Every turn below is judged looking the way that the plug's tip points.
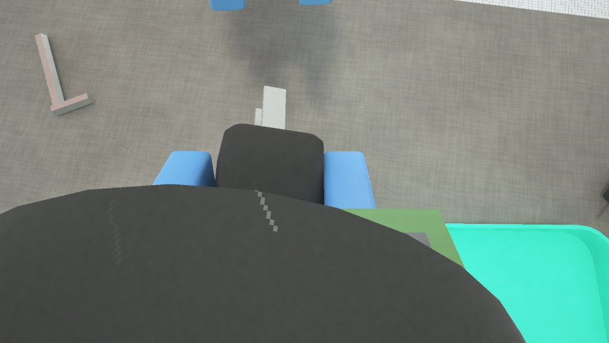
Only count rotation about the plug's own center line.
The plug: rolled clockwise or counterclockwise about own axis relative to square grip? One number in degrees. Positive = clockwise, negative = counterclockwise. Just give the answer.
17.9
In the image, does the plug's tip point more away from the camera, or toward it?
away
